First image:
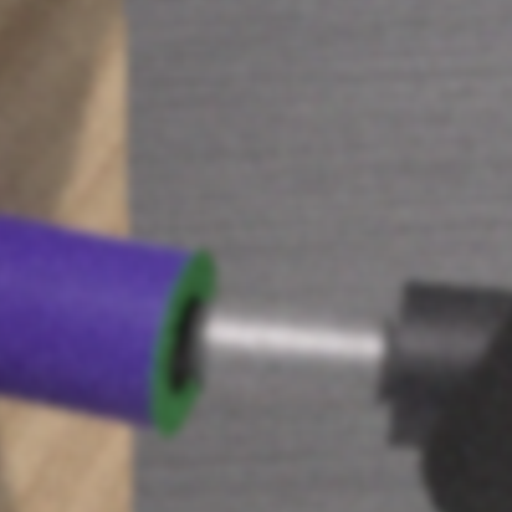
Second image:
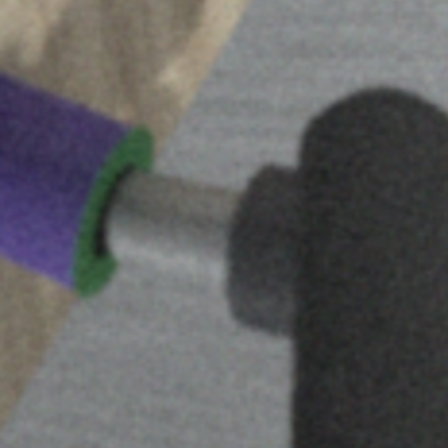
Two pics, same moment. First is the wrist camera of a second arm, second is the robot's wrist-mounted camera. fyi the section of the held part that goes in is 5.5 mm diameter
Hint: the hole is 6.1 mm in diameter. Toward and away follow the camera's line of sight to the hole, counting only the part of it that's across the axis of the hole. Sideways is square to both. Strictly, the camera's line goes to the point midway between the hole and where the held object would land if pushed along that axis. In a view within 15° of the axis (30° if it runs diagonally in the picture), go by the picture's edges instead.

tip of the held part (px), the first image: (195, 344)
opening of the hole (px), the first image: (184, 344)
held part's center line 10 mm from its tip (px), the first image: (377, 361)
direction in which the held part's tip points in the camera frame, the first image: [-0.98, -0.10, 0.14]
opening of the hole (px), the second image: (115, 210)
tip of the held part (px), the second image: (122, 213)
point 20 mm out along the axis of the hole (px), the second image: (381, 328)
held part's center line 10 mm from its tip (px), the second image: (247, 240)
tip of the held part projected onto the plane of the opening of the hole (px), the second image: (115, 209)
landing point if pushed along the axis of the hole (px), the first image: (185, 342)
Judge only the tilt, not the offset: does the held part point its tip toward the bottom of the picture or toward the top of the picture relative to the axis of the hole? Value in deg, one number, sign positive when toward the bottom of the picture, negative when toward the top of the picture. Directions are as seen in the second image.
+8
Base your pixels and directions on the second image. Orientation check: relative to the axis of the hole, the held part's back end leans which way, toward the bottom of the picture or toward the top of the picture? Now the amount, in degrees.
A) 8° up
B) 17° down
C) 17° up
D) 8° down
A
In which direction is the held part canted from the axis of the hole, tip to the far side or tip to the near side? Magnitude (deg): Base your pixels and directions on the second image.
11° to the far side
